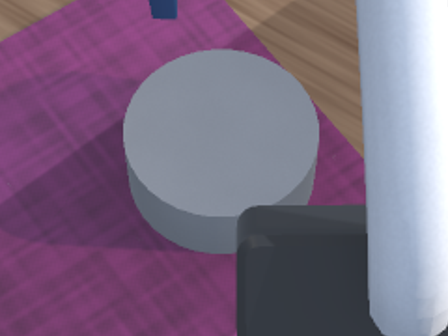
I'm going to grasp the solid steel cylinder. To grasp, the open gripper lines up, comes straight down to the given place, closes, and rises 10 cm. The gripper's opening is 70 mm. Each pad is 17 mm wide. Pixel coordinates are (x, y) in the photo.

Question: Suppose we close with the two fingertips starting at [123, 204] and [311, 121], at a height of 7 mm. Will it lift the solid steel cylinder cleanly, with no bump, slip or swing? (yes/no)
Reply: yes
